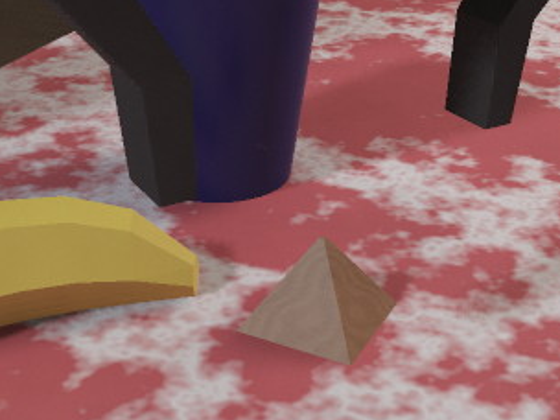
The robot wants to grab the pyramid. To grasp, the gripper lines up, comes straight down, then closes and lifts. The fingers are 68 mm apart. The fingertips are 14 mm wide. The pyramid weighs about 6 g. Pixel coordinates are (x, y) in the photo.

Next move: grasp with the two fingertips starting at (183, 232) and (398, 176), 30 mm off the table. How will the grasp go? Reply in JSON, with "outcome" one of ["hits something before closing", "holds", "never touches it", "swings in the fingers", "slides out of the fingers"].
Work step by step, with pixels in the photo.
Way in: clear.
Between the pads: nothing. They close 11 mm short of it.
Answer: {"outcome": "never touches it"}
